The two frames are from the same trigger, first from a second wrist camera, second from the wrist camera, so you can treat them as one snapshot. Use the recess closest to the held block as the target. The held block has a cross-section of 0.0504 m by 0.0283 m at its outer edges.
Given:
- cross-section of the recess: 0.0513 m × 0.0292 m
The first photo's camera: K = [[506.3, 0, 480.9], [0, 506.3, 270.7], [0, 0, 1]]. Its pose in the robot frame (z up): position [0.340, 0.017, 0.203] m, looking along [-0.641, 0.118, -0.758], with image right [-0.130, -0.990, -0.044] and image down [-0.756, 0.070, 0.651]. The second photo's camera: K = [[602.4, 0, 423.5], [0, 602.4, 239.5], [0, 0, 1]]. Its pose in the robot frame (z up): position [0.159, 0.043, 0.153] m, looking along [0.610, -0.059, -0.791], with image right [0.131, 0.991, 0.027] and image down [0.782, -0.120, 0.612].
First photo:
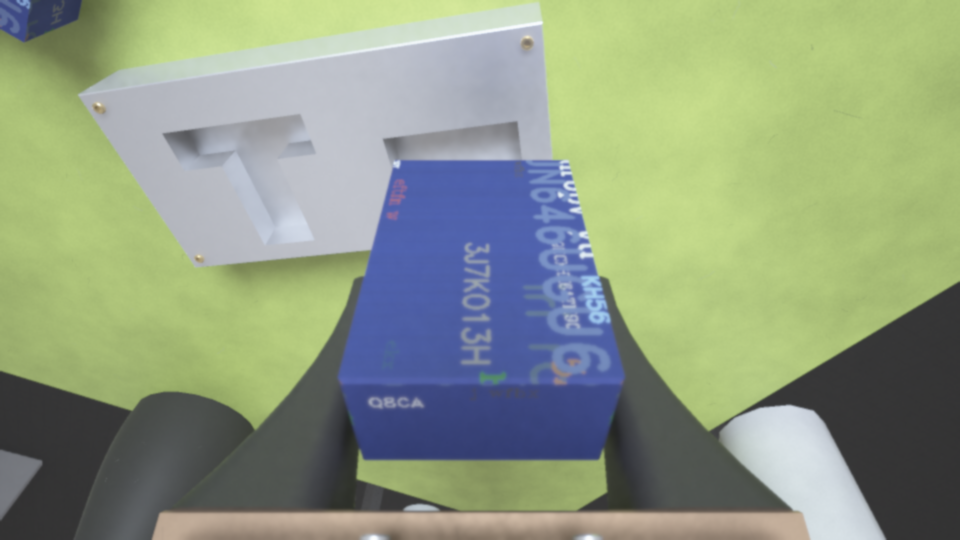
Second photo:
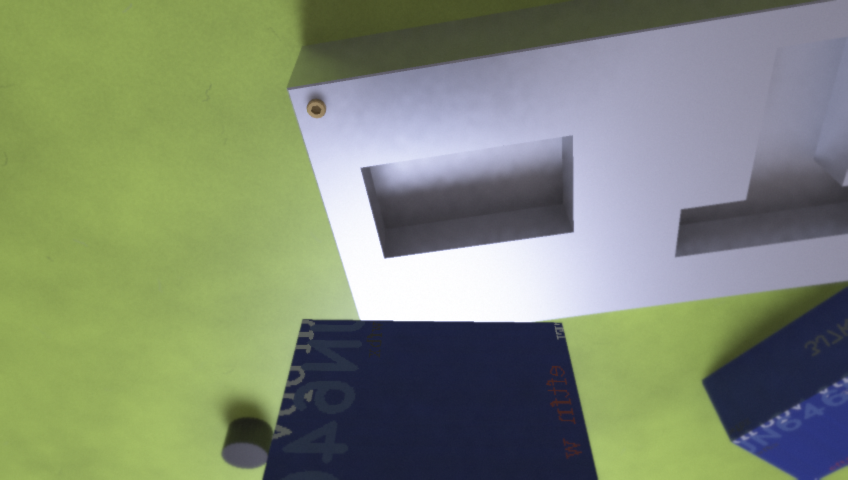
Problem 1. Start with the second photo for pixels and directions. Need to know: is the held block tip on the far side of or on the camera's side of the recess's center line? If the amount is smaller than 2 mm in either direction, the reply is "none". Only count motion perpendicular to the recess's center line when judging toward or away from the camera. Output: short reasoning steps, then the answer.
The second photo: leading end at (431, 366), recess at (471, 201)
The first photo: leading end at (481, 199), recess at (456, 164)
Let g be the gap along the axis, d the offset away from the second photo's camera, and s the offset to the right in the second photo
s ≈ -13.0 mm
In the second photo it looks 32.6 mm out along the axis: 0.57 g + 0.82 d + 0.06 s = 32.6
In the first photo it looks 9.0 mm out along the axis: 0.49 g - 0.84 d + 0.24 s = 9.0
Solving: g = 43.1 mm, d = 10.7 mm
=> Far side
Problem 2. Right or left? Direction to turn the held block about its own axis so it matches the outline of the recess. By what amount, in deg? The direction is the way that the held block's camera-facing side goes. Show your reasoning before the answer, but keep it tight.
Across its leading end, its midline runs from (315, 364) to (548, 367)
Matched to the recess, that would run from (318, 376) to (548, 355)
So it's rolled about 9° right
=> 9° left
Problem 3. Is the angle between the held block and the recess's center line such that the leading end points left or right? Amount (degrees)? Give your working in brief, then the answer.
Leading end at (431, 366)
20 mm back along its center line: (430, 450)
If it were straight, that would be at (435, 451)
The difference has a component of 4.7 px left
At about 5.46 px/mm, that's 4.7 / 5.46 = 0.9 mm
Its tail end leans asin(0.9 / 20) = 3° that way, so its leading end points right
=> 3° right
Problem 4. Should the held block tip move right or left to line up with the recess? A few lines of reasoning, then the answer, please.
Leading end at (431, 366), recess at (471, 201)
Gap along the axis ≈ 43.3 mm
Pushed straight in, it lands at (425, 239)
Its miss has a component of 49.9 px left
Scale that way ≈ 3.85 px/mm
Offset = 49.9 / 3.85 = 13.0 mm
=> Right
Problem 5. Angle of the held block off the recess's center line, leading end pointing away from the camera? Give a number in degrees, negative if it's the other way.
1
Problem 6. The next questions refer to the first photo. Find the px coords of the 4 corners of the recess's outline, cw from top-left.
(382, 138), (517, 121), (525, 189), (402, 203)
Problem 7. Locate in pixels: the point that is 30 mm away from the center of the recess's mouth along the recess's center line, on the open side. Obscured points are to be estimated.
(449, 207)
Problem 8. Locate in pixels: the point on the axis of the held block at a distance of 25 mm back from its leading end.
(481, 250)
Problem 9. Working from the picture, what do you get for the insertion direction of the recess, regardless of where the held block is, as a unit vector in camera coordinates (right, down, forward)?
[0.04, -0.65, 0.76]
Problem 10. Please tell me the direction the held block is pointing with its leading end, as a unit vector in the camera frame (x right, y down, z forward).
[0.00, -0.66, 0.75]
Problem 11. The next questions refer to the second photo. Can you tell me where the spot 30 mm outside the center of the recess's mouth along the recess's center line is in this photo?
(484, 279)
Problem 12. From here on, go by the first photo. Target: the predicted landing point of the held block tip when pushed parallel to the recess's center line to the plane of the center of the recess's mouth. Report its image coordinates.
(486, 136)
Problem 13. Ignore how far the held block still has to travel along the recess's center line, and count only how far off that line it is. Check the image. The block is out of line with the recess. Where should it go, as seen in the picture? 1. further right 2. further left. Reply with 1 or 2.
2
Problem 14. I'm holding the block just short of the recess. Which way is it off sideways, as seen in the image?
Right.
